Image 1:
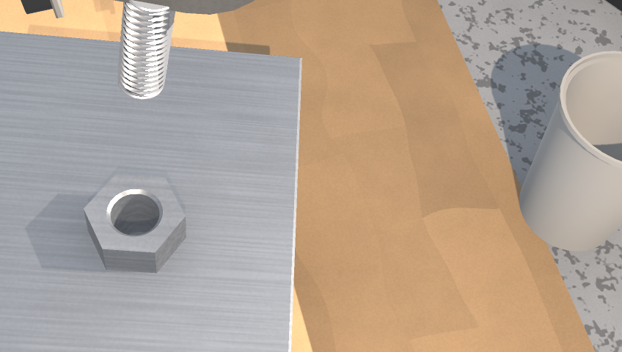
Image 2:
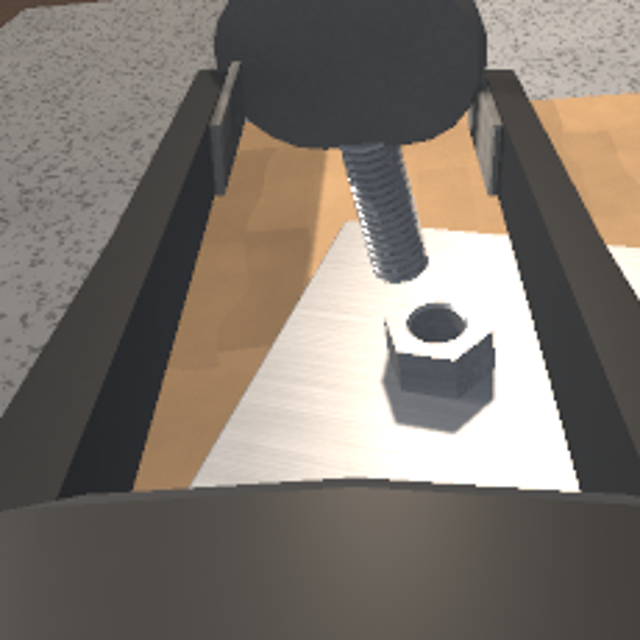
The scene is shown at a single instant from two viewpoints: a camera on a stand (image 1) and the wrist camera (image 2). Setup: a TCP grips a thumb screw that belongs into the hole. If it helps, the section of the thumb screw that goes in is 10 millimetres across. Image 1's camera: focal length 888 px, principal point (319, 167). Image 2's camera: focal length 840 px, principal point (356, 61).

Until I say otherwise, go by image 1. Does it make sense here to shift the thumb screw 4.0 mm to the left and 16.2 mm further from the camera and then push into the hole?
Not yet. That move goes the wrong way. Swing the thumb screw's upper end 7 degrees to the left, pivoting on its tip. Shift the thumb screw 4.0 mm to the left and 16.2 mm nearer to the camera. Then slide it straight in.
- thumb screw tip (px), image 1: (140, 82)
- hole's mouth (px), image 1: (134, 212)
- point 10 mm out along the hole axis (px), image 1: (132, 188)
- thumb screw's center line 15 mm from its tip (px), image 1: (146, 33)
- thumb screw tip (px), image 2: (401, 266)
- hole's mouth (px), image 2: (437, 322)
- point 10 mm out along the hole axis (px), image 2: (433, 280)
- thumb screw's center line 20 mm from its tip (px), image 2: (375, 166)
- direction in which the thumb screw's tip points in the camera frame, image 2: [0.23, 0.90, 0.37]
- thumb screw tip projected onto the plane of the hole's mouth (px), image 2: (413, 381)
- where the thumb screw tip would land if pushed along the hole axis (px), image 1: (146, 151)
